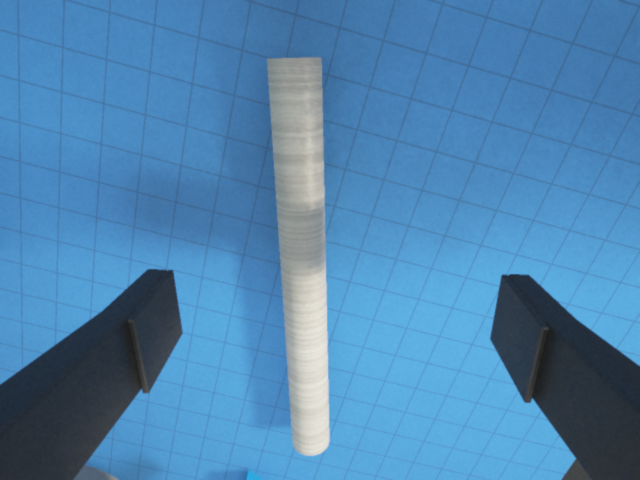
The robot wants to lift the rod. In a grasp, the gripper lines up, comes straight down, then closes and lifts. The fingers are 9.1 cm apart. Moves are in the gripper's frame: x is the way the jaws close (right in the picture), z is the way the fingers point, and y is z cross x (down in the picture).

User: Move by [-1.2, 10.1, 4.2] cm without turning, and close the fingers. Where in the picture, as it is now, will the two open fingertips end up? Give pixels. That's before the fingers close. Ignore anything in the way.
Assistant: [212, 439] and [405, 445]

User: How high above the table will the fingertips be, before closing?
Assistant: 0.6 cm

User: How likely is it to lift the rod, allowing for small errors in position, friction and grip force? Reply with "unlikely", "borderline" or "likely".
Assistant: likely
